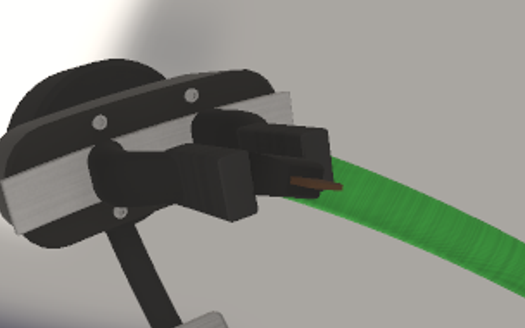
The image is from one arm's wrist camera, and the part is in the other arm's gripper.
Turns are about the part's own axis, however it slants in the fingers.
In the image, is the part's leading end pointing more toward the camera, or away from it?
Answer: toward
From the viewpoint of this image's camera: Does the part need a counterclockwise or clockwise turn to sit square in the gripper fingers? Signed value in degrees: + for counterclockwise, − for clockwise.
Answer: 20
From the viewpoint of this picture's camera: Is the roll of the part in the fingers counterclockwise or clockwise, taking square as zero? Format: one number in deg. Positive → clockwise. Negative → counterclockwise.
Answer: 20
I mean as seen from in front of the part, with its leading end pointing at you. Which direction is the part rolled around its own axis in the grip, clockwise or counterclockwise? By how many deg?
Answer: clockwise, 20°
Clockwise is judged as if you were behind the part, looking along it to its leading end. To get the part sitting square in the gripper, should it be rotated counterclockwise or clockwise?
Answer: clockwise
